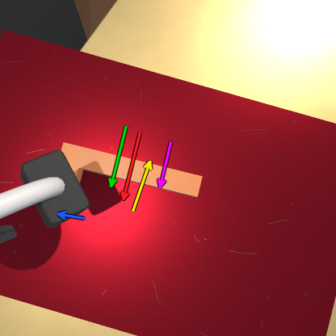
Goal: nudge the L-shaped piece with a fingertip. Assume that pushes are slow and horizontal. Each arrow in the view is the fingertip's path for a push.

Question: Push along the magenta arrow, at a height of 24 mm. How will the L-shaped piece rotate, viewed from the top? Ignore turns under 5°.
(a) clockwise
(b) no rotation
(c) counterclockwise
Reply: a
